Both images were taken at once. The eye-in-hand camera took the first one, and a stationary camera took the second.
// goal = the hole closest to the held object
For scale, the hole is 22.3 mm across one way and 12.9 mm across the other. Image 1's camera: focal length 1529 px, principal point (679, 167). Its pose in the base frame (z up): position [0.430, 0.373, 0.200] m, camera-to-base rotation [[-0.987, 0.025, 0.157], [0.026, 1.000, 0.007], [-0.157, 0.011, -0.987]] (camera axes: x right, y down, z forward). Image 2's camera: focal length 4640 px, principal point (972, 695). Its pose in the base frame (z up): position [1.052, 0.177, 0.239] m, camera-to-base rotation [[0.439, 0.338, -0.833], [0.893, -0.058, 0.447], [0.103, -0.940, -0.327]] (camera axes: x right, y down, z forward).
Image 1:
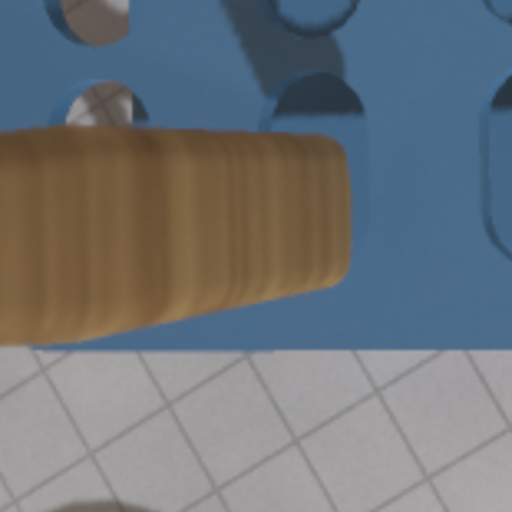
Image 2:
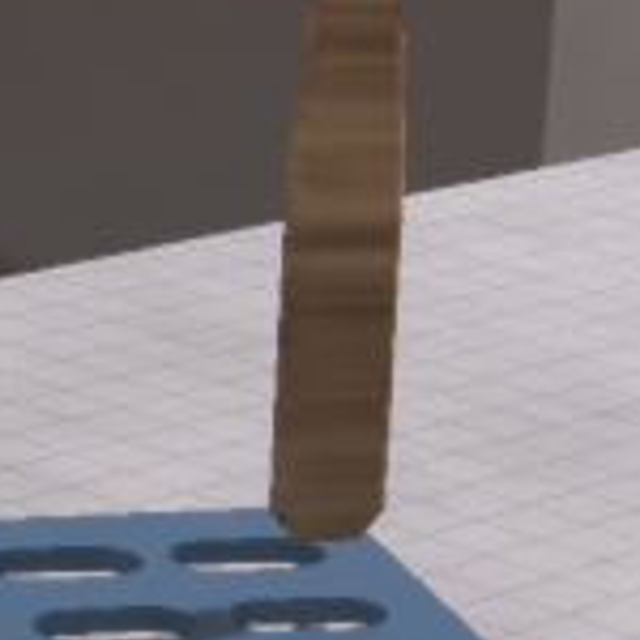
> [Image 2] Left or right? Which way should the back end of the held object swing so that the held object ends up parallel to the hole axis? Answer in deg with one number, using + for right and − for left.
0
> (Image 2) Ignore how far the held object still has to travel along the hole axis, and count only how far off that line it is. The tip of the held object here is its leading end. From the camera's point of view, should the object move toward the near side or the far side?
Toward the near side.
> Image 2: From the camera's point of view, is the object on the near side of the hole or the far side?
The far side.
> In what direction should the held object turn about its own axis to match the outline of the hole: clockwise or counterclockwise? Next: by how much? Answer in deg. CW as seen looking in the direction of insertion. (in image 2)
0 degrees
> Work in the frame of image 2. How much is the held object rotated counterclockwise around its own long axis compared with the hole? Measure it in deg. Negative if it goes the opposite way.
0
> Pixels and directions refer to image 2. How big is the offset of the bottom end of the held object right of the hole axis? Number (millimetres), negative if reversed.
2.0
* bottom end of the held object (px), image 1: (334, 210)
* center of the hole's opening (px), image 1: (313, 171)
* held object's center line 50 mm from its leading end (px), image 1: (72, 233)
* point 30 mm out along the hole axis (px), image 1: (185, 175)
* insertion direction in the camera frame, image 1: [0.16, -0.01, 0.99]
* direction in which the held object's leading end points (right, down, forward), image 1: [0.16, -0.01, 0.99]
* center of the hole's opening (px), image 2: (306, 613)
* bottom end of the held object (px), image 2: (325, 537)
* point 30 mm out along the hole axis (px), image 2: (319, 396)
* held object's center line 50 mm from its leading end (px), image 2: (345, 171)
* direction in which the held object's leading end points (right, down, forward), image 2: [-0.10, 0.94, 0.33]
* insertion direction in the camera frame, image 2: [-0.10, 0.94, 0.33]
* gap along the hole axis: 8.7 mm
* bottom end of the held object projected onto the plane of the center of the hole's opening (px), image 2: (322, 598)
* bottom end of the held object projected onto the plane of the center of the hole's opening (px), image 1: (363, 207)
